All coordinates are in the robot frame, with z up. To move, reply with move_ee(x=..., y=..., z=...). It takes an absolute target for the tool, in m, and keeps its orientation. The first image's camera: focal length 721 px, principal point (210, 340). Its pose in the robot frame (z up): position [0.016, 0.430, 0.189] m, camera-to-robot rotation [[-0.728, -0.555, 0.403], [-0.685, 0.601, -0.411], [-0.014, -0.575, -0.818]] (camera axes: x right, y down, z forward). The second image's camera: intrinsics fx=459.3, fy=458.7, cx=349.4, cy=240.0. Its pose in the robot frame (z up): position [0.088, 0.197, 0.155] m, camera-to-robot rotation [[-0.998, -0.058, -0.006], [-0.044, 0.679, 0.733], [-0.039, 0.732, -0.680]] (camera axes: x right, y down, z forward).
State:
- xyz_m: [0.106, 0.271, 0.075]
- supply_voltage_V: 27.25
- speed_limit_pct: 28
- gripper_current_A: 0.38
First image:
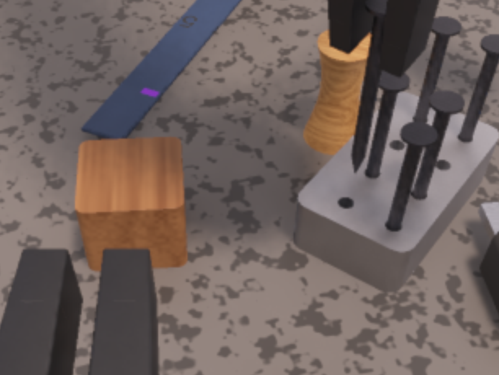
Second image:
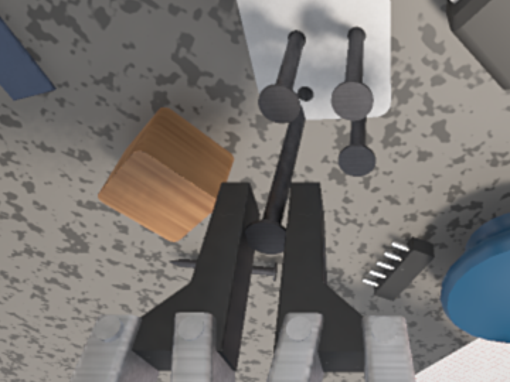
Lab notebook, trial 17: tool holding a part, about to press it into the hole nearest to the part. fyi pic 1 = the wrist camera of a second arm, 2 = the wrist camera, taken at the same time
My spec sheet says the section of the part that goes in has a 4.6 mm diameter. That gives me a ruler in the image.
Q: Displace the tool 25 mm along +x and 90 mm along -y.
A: move_ee(x=0.131, y=0.181, z=0.075)

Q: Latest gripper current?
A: 0.38 A
